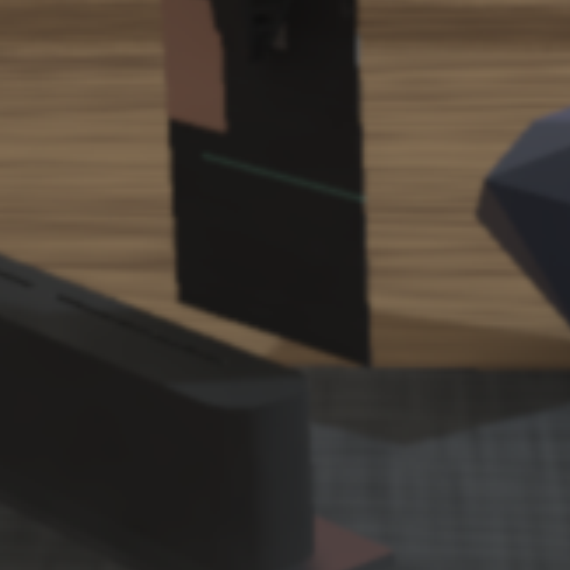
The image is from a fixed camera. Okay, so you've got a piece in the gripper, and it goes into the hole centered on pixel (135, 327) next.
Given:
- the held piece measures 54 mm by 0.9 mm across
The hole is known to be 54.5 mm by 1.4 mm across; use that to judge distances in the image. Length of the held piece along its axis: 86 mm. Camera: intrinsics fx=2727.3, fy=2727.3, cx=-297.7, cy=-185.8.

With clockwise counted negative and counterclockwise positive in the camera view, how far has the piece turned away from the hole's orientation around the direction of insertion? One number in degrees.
+3°
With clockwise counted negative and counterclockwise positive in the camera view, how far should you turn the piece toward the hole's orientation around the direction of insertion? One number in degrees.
-3°
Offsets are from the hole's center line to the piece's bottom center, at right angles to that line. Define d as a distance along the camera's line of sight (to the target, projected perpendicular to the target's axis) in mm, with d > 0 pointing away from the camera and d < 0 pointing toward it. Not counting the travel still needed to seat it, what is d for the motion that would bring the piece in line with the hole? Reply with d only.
8
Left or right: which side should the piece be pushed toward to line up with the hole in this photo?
left
